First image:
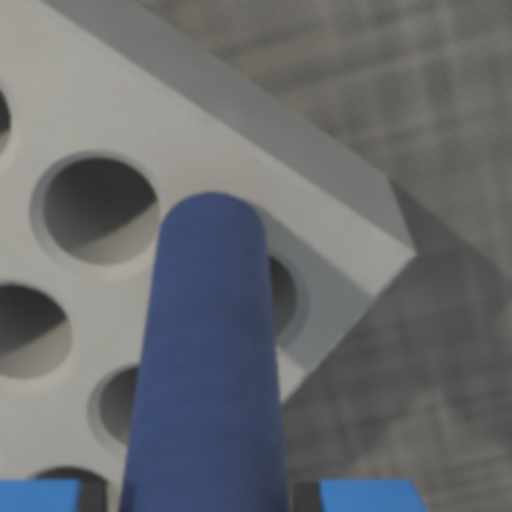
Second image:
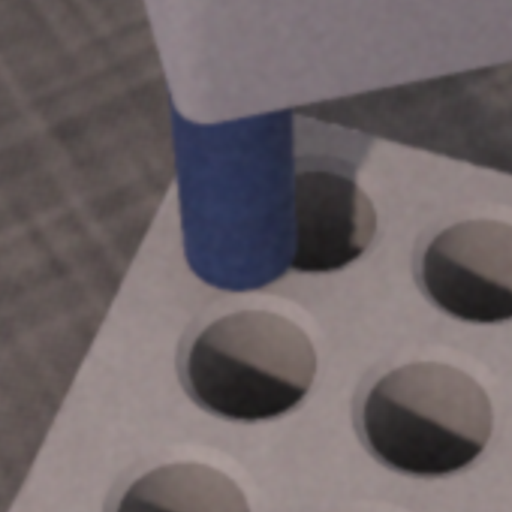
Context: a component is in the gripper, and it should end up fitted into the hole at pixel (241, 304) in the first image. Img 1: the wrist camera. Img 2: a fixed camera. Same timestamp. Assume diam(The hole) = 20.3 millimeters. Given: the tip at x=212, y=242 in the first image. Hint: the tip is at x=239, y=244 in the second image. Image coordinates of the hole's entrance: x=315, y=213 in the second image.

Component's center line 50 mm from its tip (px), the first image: x=207, y=418
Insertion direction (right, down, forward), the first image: [0.02, -0.47, 0.88]
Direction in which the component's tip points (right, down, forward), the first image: [0.02, -0.47, 0.88]
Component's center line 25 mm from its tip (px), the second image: x=234, y=151
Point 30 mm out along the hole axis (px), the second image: x=313, y=101
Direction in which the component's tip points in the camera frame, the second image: [-0.02, 0.61, 0.79]
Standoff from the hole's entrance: 4 mm
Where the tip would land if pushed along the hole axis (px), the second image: x=240, y=256
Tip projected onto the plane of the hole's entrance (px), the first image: x=212, y=233
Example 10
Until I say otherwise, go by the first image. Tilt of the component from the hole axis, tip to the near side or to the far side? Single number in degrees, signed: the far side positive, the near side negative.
0
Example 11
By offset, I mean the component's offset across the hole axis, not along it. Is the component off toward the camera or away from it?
toward
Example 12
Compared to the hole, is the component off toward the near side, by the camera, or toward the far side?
Toward the near side, 14 mm.
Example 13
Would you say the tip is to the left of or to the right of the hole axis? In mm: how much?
Left, 5 mm
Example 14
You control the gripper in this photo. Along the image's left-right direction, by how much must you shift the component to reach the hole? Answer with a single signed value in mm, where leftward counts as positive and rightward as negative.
-5 mm
